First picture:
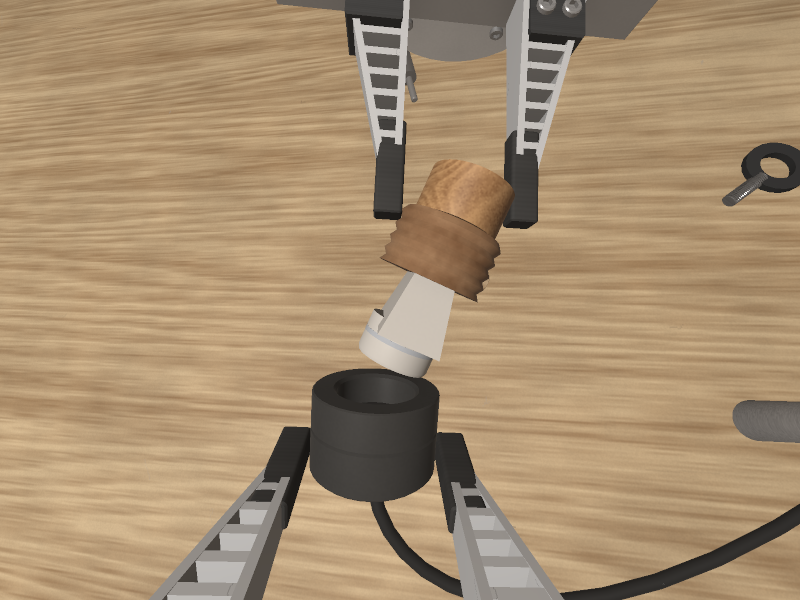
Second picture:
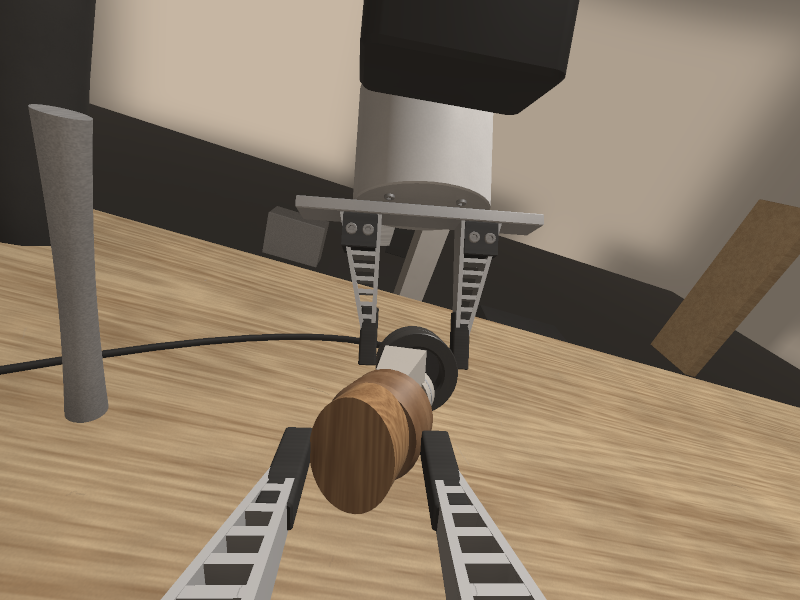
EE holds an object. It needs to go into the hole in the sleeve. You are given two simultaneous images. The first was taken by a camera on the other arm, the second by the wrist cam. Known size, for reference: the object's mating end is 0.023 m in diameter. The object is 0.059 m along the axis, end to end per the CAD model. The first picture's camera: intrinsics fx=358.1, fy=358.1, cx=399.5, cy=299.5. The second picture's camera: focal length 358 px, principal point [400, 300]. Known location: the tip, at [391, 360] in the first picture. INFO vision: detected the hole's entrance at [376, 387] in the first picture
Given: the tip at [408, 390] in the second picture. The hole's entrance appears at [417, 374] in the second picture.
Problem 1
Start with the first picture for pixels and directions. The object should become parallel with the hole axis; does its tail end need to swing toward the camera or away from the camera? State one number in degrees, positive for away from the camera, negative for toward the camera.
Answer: -2

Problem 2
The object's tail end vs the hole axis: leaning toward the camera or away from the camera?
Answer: Away

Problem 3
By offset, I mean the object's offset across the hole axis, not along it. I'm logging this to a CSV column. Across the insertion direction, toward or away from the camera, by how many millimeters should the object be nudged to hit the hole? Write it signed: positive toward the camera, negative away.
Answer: 5

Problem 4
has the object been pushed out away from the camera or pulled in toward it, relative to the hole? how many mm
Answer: pushed out away from the camera, 5 mm
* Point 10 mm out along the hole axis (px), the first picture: [378, 354]
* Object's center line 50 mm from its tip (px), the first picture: [459, 212]
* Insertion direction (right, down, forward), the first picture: [-0.06, 0.99, 0.11]
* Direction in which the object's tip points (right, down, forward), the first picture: [-0.41, 0.91, 0.07]
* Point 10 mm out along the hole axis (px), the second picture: [419, 380]
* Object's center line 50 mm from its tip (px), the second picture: [363, 441]
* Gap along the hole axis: 7 mm
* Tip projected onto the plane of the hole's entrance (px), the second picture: [407, 385]
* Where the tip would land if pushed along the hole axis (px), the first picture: [389, 381]

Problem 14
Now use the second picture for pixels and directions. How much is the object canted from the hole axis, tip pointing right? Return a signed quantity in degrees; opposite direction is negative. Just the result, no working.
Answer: +20

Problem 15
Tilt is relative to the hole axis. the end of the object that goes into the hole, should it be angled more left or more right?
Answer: left
